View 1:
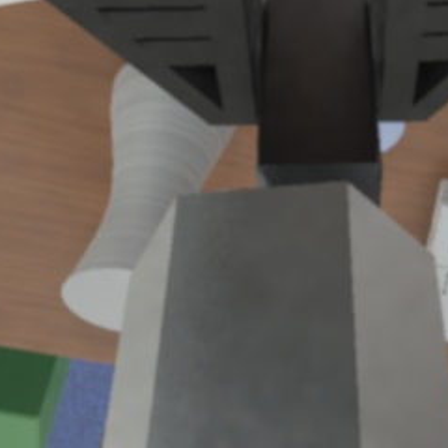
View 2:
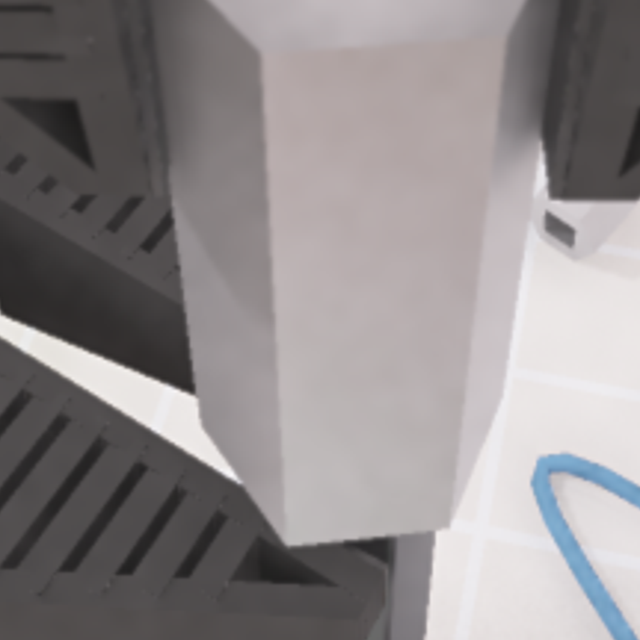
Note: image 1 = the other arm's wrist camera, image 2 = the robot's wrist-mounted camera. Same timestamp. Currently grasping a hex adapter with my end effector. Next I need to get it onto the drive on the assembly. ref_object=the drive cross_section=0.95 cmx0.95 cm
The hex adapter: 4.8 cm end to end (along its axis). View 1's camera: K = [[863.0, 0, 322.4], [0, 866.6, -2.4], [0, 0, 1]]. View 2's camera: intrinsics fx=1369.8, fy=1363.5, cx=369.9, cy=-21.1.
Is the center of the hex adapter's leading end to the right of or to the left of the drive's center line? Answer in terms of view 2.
left

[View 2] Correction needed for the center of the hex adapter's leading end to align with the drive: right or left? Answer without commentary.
right

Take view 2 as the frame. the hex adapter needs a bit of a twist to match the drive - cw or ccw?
cw
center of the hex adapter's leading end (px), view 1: x=281, y=262
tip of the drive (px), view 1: x=319, y=213
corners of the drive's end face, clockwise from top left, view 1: x=265, y=183, x=373, y=181, x=369, y=240, x=270, y=242
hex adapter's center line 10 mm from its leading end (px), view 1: x=278, y=402
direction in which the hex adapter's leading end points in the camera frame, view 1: [-0.02, -0.67, 0.74]
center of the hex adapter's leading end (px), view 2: x=353, y=413
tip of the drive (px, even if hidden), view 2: x=370, y=411
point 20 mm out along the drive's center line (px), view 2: x=375, y=254
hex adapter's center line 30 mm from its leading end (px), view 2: x=357, y=142
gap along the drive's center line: 4.1 mm
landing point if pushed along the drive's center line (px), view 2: x=353, y=442
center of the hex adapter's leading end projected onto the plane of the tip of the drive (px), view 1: x=281, y=213

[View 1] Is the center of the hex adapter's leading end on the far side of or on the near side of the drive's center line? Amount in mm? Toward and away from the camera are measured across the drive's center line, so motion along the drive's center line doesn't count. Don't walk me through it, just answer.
far side, 0.1 mm

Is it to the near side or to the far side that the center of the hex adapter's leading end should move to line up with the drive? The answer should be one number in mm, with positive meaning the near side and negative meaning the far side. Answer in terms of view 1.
0.1

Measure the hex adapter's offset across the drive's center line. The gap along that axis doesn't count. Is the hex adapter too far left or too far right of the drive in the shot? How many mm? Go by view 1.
Left, 2.9 mm
